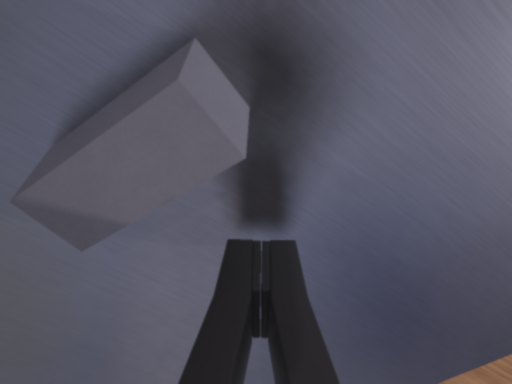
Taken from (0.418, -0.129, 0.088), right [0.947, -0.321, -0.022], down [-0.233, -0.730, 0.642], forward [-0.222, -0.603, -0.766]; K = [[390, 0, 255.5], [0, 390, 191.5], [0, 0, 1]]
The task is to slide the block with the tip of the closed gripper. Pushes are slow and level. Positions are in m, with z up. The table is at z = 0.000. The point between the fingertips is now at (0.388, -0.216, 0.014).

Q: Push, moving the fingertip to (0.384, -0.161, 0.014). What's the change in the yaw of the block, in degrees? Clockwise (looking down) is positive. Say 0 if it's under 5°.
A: -49

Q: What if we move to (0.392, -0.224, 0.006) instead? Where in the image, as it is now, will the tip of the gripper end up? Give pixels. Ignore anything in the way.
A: (281, 260)

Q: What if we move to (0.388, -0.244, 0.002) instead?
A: (286, 289)
